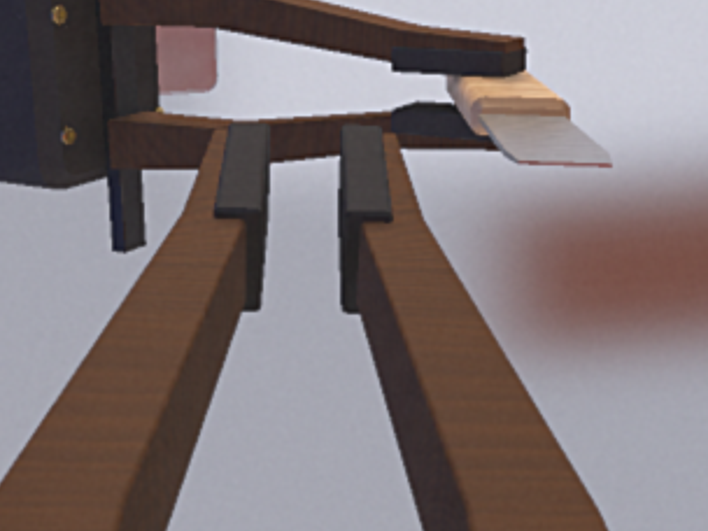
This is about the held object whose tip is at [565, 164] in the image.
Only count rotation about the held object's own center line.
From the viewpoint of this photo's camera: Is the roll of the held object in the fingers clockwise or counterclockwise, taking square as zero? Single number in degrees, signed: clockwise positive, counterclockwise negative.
3
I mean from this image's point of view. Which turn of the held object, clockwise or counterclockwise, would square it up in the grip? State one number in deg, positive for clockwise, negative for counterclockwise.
-3
